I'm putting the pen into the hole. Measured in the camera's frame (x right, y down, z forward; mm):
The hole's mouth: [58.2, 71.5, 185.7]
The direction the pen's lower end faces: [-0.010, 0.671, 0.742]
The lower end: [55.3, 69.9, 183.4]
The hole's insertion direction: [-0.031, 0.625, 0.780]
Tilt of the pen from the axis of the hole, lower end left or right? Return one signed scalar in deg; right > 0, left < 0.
1.2
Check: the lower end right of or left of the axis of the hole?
left
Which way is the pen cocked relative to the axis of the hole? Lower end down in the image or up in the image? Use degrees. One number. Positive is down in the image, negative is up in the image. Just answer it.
3.4
